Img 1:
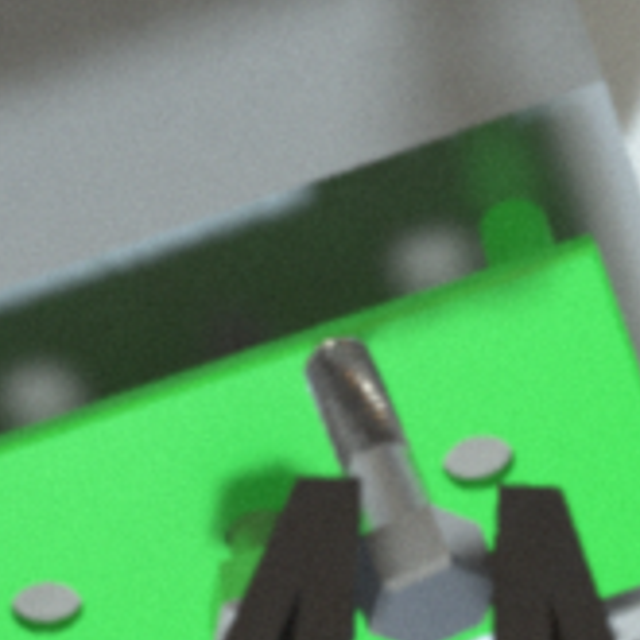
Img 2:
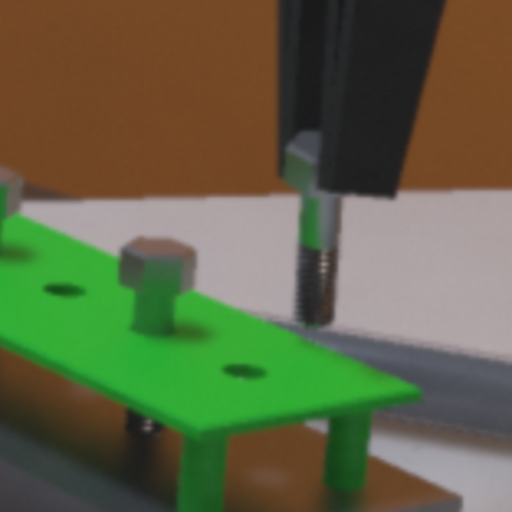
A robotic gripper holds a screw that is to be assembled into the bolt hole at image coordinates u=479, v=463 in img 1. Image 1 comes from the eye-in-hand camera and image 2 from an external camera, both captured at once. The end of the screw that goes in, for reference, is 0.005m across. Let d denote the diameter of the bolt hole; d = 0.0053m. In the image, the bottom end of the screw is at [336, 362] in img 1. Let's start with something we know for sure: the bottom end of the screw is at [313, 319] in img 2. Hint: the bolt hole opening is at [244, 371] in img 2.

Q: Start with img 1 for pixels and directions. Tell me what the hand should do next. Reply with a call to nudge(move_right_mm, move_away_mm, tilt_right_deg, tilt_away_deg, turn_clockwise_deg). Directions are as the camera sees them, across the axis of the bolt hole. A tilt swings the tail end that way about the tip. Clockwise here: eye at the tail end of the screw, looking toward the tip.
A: nudge(8.3, 14.0, -9, -8, 0)
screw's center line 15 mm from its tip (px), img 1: [402, 522]
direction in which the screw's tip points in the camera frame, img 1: [-0.30, -0.64, 0.71]
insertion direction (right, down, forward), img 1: [-0.14, -0.58, 0.80]
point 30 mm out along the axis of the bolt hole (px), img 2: [268, 110]
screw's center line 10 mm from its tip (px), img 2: [318, 242]
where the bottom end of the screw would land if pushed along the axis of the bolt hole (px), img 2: [311, 340]
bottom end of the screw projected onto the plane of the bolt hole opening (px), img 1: [332, 338]

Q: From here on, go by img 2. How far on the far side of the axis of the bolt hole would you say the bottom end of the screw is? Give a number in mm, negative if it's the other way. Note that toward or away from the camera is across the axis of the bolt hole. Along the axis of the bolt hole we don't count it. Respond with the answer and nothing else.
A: 14.5

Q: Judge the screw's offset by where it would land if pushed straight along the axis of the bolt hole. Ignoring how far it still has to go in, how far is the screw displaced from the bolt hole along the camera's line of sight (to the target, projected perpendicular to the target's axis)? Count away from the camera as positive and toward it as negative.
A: +14.5 mm
